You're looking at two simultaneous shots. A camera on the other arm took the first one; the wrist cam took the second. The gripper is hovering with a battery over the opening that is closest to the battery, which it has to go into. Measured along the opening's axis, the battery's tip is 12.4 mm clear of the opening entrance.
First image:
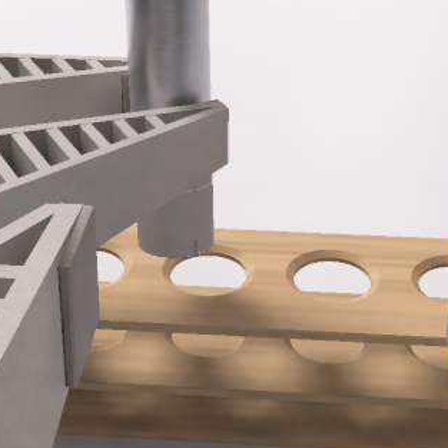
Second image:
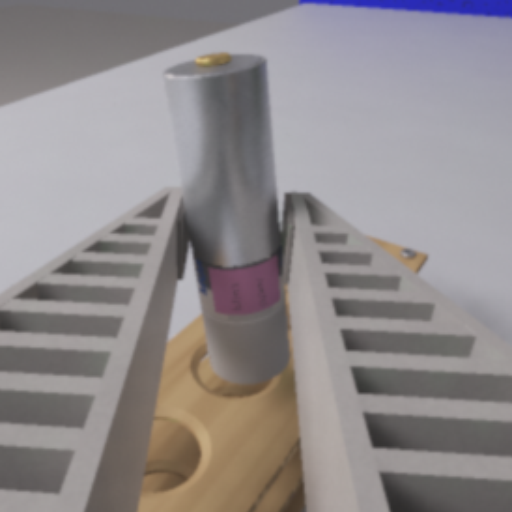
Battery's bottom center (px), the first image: (176, 243)
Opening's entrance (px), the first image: (208, 269)
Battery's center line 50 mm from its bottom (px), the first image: (168, 33)
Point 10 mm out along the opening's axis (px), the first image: (208, 235)
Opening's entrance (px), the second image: (235, 365)
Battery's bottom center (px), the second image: (249, 357)
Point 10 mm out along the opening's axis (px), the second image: (237, 335)
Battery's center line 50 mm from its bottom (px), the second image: (224, 146)
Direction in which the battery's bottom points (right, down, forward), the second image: [0.13, 0.89, 0.44]
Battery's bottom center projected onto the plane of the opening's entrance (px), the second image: (247, 396)
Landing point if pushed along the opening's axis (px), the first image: (176, 285)
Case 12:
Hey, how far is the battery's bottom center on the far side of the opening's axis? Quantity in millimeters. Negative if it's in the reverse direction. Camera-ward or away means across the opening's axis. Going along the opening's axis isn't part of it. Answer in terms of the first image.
-7
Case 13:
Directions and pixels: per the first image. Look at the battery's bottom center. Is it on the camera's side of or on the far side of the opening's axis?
Camera's side
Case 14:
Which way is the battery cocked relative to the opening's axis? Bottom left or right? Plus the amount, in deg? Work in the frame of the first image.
Right, 1°
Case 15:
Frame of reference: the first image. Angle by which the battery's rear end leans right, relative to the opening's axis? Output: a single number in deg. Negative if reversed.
-1
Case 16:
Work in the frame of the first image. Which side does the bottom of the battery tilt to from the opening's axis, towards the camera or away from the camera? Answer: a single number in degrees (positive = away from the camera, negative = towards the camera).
-9
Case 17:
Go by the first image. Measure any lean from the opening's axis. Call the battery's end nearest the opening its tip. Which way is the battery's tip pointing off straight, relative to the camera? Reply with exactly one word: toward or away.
toward
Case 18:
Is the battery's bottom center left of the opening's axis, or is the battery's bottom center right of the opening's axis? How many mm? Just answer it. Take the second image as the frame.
Right, 3 mm
